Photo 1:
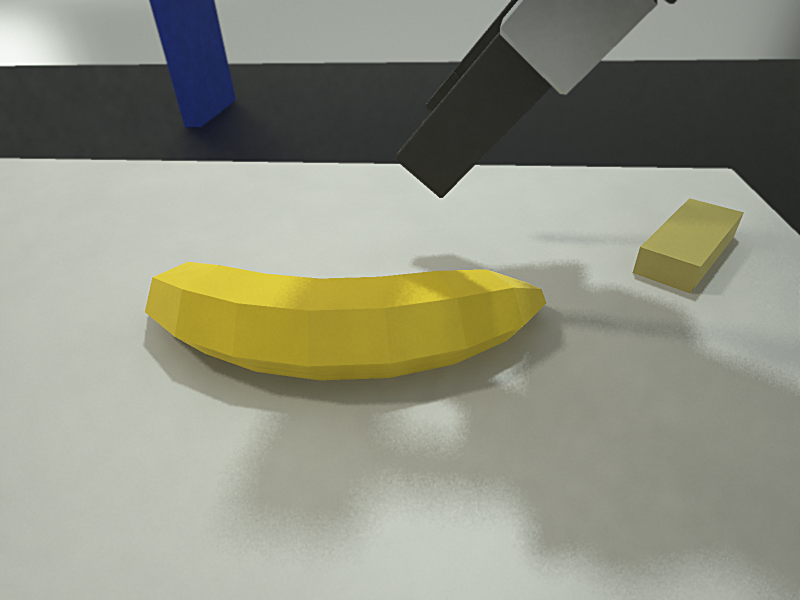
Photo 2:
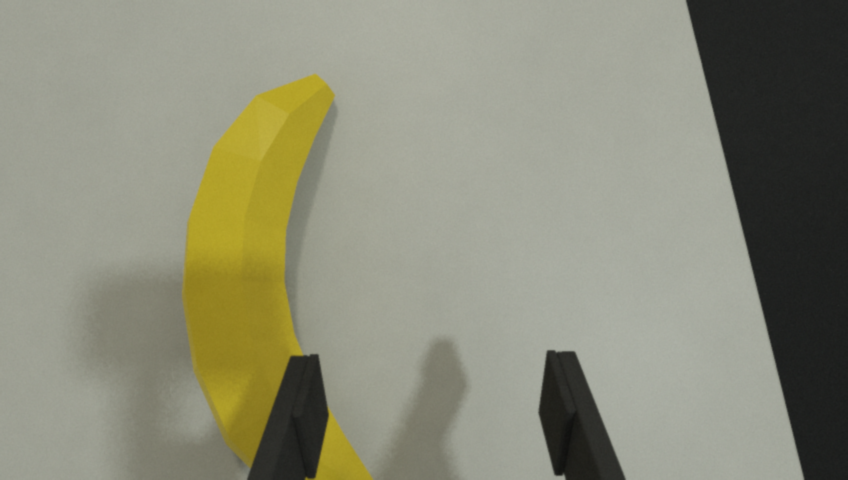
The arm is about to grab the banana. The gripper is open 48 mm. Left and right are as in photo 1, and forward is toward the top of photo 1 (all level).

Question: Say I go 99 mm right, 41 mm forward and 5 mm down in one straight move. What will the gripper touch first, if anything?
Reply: Nothing
